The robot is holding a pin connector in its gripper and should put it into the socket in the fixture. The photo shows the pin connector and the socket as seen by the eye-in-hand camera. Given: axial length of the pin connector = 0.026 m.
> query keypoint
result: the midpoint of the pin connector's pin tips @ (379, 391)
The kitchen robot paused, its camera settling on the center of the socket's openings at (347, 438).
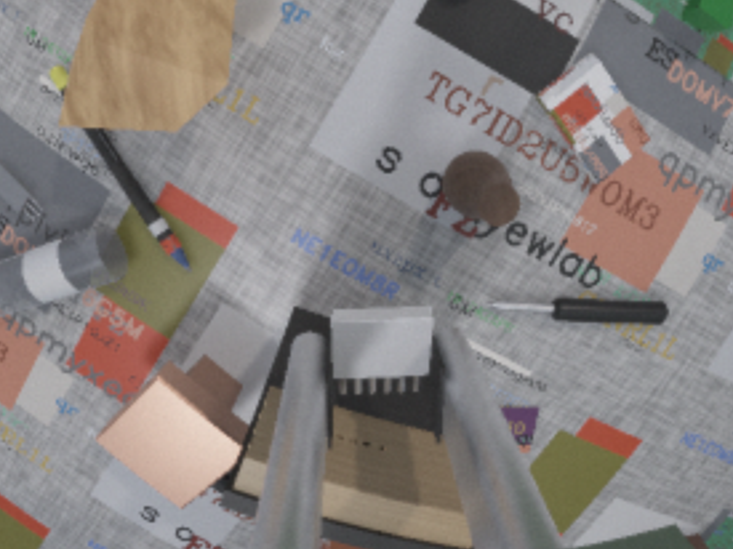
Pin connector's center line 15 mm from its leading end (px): (381, 349)
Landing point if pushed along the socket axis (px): (357, 441)
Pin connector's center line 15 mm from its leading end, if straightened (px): (401, 339)
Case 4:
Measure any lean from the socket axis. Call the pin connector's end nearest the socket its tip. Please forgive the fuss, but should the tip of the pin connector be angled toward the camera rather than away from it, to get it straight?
Yes
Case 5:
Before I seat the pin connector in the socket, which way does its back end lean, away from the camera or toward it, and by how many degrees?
Toward the camera, by 25 degrees.
